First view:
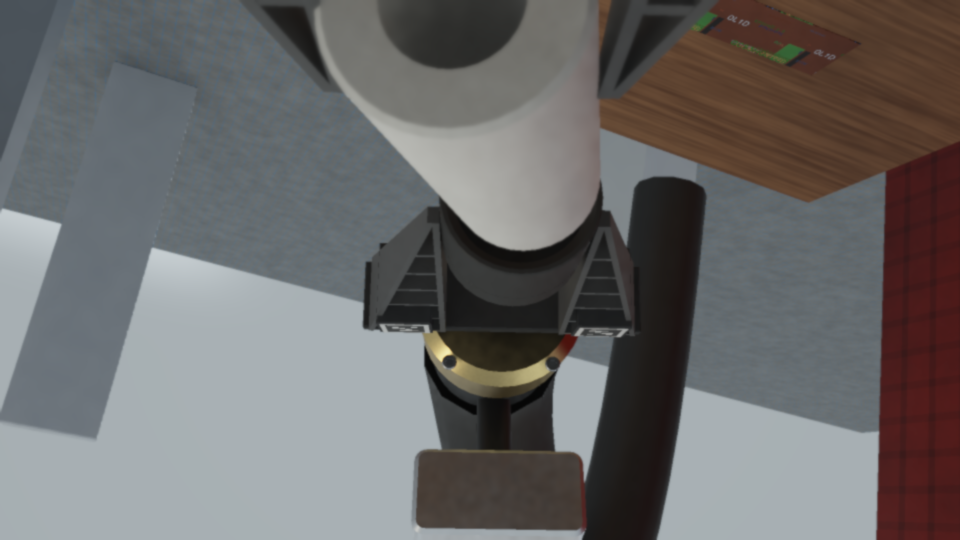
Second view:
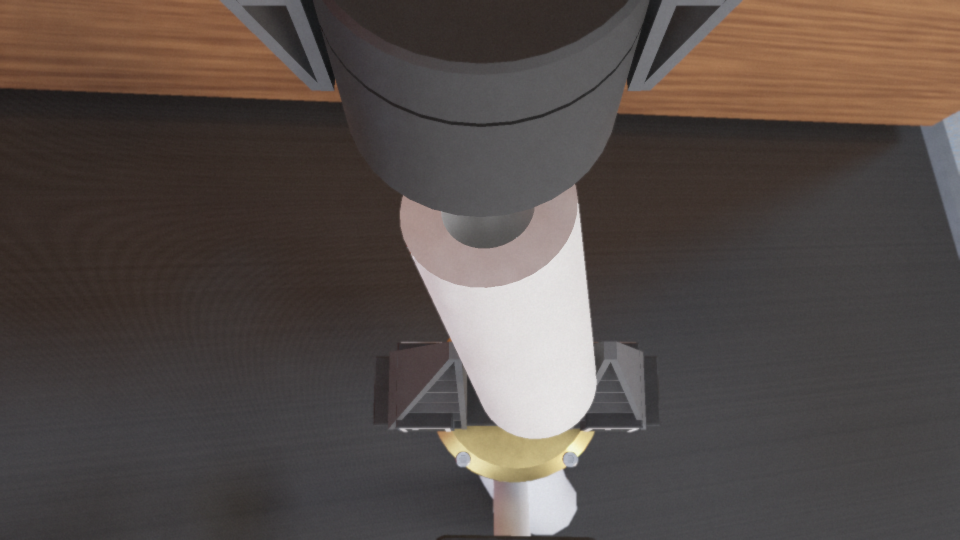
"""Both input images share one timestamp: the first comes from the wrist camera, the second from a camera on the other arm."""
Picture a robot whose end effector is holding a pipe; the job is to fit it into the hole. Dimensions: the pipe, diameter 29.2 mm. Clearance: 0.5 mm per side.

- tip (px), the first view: [524, 175]
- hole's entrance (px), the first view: [521, 195]
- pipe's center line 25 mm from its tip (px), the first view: [511, 143]
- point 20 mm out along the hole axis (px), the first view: [527, 164]
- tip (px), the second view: [487, 206]
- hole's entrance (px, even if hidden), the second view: [480, 92]
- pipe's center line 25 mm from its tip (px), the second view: [506, 274]
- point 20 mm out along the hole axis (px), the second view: [480, 158]
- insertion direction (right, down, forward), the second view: [0.00, -0.33, -0.94]
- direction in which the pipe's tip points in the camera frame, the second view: [-0.15, -0.44, -0.88]
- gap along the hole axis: 27.4 mm
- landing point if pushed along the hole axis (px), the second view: [489, 125]
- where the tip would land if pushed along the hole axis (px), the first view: [516, 216]

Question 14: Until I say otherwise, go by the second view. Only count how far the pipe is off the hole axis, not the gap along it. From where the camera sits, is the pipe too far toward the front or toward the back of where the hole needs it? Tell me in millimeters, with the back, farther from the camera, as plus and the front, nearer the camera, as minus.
-5.0 mm

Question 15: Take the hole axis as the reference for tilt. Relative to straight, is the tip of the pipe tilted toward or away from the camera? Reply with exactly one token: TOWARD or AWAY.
AWAY

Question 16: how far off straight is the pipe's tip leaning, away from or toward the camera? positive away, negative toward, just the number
+7°

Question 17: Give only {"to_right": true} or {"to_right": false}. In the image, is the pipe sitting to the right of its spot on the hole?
{"to_right": true}

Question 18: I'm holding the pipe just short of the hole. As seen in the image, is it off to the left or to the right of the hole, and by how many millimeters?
To the right, 1.2 mm

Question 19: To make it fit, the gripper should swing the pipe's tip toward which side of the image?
Right

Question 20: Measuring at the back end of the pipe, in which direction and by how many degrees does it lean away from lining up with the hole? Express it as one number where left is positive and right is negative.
-9°
